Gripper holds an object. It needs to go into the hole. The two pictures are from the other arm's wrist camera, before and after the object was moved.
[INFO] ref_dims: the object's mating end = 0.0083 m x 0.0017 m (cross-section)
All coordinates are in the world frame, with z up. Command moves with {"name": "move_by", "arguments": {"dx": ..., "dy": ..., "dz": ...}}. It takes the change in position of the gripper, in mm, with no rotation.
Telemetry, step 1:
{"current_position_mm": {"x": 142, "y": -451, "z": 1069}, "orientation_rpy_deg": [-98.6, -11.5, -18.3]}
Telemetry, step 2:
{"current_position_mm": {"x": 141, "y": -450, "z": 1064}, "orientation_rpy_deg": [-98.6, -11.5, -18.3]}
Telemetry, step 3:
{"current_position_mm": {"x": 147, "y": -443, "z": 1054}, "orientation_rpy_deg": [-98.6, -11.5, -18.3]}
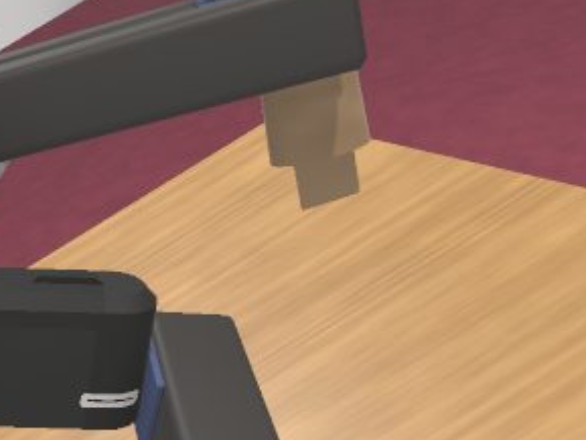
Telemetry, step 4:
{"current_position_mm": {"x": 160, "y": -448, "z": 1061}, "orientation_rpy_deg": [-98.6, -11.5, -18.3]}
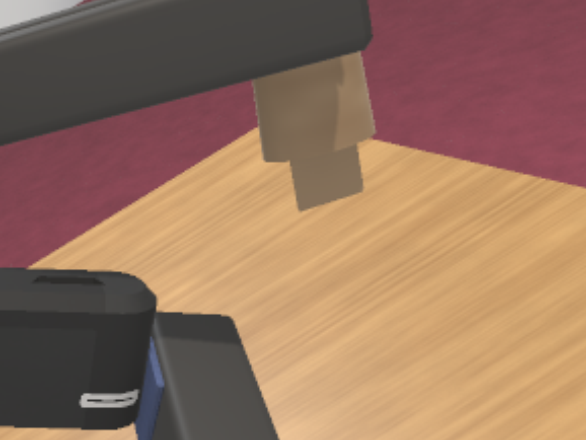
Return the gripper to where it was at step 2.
{"name": "move_by", "arguments": {"dx": -19, "dy": -2, "dz": 3}}
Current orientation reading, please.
[-98.6, -11.5, -18.3]
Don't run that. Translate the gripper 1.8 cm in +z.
{"name": "move_by", "arguments": {"dx": 0, "dy": 0, "dz": 18}}
